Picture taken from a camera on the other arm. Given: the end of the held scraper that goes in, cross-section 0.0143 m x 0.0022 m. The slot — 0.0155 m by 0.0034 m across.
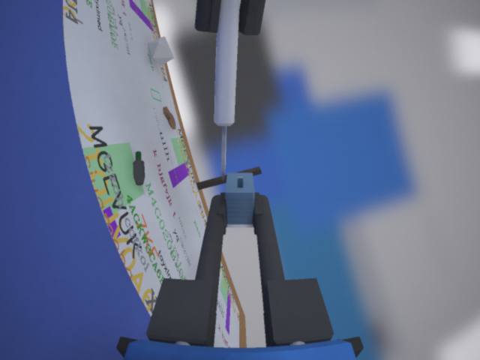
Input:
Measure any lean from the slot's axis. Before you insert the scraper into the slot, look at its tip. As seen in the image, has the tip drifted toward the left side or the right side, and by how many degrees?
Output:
The left side, 3 degrees

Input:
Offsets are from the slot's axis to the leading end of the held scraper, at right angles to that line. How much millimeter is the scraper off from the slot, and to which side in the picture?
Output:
11.3 mm to the left

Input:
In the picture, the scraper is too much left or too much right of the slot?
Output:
Too much left

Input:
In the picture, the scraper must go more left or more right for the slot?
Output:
More right

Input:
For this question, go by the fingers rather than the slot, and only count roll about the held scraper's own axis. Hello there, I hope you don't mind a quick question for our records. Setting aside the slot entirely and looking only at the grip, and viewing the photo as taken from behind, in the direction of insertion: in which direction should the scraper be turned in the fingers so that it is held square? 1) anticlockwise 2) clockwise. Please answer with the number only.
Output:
1

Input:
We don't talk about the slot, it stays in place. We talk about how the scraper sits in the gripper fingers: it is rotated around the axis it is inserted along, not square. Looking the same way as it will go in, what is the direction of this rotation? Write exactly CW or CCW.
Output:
CW
